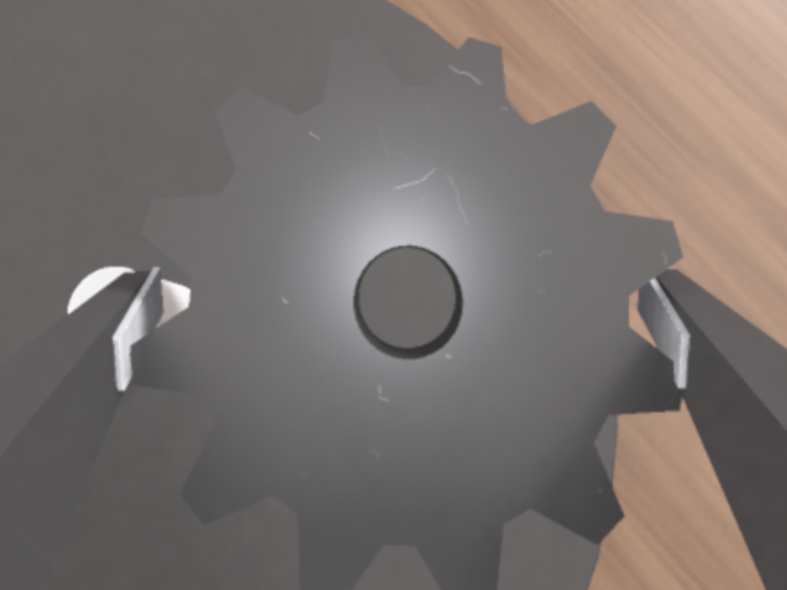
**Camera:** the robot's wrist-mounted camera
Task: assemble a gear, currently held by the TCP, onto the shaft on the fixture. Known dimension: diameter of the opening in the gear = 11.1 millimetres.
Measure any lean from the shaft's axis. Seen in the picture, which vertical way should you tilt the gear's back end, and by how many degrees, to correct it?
Up, 4°

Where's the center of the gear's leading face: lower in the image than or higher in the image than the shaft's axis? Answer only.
higher

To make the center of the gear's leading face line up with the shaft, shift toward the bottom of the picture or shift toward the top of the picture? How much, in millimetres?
down, 1 mm

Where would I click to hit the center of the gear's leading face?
(407, 297)

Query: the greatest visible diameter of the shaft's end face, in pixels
94 px

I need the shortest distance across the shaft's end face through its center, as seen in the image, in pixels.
85 px

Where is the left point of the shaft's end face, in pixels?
(67, 311)

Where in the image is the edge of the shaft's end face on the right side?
(155, 311)

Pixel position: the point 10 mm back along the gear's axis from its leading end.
(407, 300)

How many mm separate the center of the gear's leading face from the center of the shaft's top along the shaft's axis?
Unclear when looking along the axis: probably 2 to 14 mm. A look from the side would help.

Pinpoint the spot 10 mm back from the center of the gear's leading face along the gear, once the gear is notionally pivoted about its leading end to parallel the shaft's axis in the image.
(413, 292)

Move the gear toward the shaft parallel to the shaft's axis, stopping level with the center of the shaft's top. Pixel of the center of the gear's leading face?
(403, 299)
